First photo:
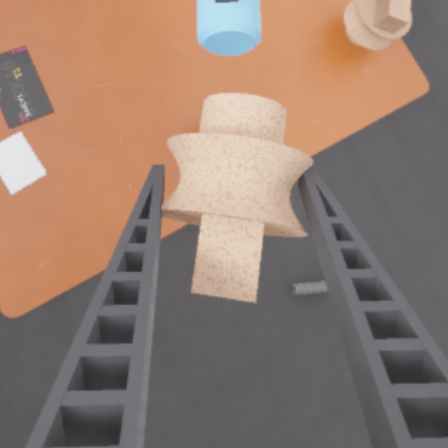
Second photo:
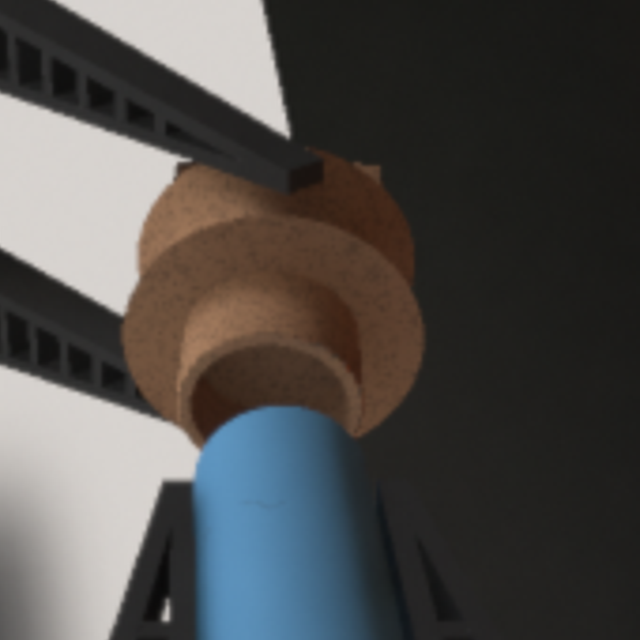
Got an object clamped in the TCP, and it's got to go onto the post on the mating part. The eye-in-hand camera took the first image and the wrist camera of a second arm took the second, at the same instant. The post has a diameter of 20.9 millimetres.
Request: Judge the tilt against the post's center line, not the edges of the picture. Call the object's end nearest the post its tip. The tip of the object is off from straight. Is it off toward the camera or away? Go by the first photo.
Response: toward
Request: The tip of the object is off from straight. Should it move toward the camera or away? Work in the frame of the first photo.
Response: away
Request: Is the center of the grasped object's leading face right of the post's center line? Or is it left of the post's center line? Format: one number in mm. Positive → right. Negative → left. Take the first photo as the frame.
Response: +4
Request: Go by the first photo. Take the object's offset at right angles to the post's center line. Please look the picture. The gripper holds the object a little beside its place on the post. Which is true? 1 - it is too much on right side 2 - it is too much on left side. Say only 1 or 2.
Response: 1
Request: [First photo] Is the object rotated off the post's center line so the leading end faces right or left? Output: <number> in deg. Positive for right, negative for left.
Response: +9
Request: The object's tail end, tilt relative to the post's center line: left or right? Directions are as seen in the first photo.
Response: Left
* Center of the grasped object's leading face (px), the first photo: [245, 107]
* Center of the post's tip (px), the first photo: [229, 43]
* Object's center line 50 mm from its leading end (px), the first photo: [222, 278]
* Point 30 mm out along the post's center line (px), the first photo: [232, 131]
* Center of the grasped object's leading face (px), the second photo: [269, 408]
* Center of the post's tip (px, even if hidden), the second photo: [279, 472]
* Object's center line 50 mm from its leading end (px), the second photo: [276, 217]
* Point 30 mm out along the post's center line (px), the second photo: [267, 355]
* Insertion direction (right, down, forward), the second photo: [0.00, 0.41, -0.91]
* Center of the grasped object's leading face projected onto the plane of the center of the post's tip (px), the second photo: [278, 500]
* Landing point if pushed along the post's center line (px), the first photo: [242, 43]
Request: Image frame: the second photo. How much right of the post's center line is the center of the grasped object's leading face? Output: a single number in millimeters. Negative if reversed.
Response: 0
